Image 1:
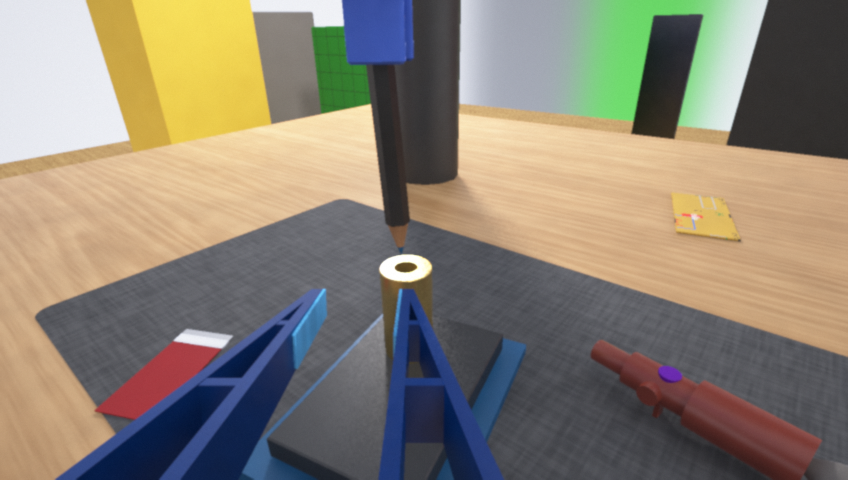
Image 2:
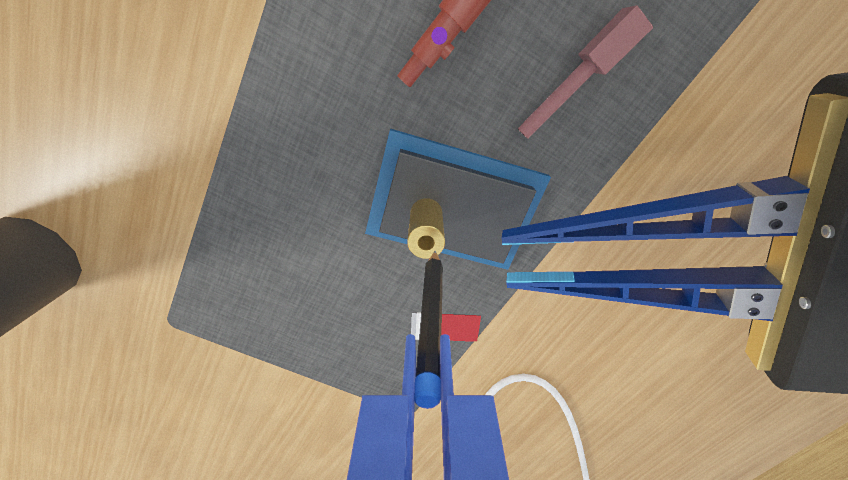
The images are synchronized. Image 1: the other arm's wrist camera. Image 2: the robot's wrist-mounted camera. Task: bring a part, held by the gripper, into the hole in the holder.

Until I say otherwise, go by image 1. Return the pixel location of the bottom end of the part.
(401, 253)

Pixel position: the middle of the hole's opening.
(405, 267)

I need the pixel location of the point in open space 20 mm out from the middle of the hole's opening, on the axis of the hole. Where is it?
(403, 221)

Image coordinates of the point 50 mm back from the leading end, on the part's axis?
(386, 118)

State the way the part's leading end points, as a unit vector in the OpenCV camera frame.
[0.09, 0.91, 0.40]

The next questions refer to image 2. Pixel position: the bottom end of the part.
(434, 251)

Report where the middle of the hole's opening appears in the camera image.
(426, 242)

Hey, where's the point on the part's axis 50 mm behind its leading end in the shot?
(431, 318)

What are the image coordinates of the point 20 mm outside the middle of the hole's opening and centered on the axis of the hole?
(426, 261)

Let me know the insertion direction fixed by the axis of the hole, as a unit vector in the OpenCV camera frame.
[0.00, -0.45, 0.89]

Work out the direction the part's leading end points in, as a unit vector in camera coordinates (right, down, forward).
[0.05, -0.51, 0.86]

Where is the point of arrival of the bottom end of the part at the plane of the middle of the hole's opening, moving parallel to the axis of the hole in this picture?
(434, 243)

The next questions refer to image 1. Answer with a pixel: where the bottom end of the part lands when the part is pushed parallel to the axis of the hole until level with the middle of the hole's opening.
(402, 273)

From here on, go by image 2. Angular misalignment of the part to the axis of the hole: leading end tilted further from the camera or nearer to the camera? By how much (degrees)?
Nearer, 4.1°

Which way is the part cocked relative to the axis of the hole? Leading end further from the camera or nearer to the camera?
Nearer

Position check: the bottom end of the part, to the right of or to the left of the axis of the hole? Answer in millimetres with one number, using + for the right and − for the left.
+4.8

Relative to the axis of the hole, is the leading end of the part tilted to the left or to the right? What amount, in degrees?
Right, 2.8°

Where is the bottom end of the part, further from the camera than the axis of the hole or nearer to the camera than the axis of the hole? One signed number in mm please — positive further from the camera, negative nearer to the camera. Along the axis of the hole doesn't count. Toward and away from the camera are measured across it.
+0.5

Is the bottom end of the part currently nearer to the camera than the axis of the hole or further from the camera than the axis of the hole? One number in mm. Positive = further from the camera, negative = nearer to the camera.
+0.5

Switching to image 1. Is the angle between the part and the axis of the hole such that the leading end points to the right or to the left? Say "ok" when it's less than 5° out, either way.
ok

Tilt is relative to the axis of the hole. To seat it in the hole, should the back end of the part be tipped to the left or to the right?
right
